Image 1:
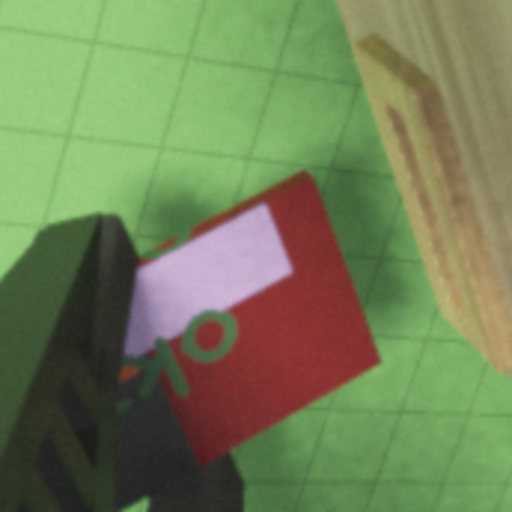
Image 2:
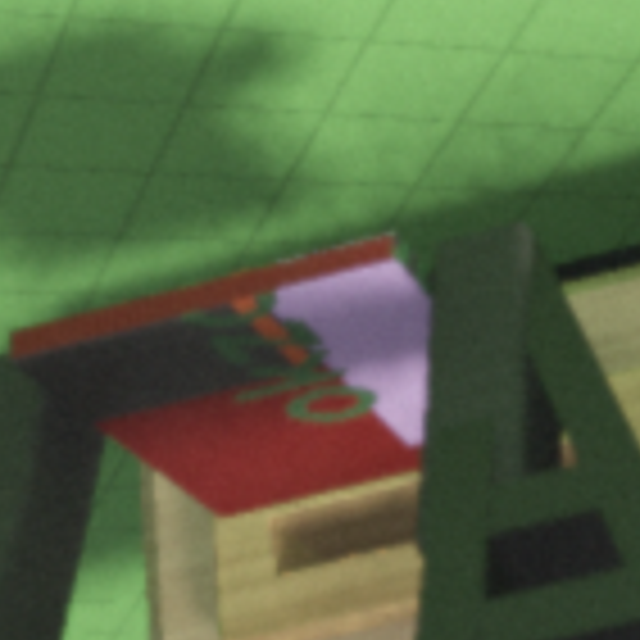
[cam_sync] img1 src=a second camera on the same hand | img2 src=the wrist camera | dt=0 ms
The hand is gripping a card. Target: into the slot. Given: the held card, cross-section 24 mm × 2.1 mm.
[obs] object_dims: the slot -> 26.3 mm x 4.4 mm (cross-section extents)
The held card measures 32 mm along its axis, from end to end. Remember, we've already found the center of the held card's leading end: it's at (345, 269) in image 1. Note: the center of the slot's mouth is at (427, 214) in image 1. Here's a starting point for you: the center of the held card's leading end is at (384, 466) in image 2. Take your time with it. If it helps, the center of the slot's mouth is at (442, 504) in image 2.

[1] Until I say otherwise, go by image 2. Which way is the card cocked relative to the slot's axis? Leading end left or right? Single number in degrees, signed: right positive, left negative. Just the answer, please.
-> 0
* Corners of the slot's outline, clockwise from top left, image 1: (382, 98), (402, 116), (469, 323), (449, 302)
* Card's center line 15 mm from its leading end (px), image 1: (209, 343)
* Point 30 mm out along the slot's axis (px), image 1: (155, 363)
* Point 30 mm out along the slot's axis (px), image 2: (290, 362)
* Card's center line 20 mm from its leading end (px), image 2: (277, 367)
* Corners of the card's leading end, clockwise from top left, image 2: (220, 491), (547, 411), (551, 439), (221, 520)
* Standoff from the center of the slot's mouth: 10 mm
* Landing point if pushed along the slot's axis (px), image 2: (428, 507)
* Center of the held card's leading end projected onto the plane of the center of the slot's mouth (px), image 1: (430, 222)
